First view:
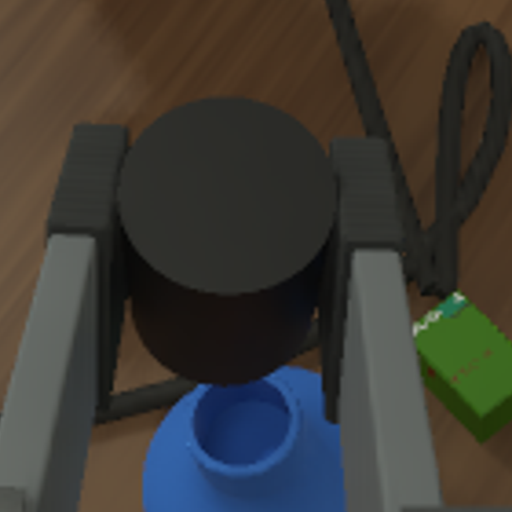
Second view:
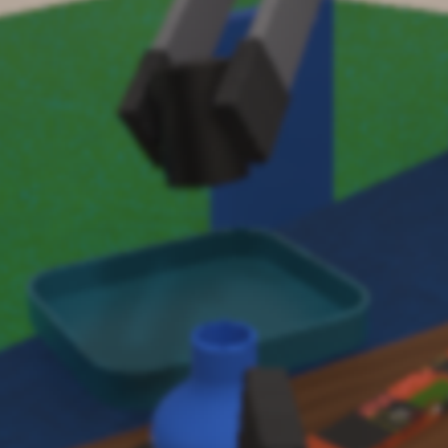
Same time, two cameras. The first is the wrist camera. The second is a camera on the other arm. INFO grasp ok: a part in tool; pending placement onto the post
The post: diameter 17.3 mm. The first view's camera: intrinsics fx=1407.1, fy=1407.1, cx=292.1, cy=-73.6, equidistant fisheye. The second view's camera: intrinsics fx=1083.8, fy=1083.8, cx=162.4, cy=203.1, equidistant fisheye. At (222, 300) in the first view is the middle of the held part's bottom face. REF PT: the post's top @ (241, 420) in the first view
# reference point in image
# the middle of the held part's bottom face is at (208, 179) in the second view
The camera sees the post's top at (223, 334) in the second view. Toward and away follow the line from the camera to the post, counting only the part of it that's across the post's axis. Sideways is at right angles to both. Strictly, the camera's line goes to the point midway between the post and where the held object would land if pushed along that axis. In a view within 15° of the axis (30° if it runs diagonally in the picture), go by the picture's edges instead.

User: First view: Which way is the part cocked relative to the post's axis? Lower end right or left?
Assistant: Left

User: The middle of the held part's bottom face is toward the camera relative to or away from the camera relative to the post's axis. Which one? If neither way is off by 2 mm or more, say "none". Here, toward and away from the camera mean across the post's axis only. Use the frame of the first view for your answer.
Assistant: Toward

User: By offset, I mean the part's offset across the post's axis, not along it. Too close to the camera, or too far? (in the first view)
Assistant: Too close.

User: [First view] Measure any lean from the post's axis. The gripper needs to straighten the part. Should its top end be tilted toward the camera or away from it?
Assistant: away

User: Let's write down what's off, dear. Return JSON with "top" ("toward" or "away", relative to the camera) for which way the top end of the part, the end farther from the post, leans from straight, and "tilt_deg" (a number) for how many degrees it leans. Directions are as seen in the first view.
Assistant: {"top": "toward", "tilt_deg": 8}
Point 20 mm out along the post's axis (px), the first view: (219, 366)
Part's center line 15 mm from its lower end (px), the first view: (224, 250)
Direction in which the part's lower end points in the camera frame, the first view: [-0.06, 0.59, 0.80]
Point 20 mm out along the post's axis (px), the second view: (222, 265)
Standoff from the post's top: 42.4 mm
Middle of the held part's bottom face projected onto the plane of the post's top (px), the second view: (212, 330)
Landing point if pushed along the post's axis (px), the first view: (268, 426)

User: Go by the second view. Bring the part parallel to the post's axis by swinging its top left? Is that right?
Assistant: No

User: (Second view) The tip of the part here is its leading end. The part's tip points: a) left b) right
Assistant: b
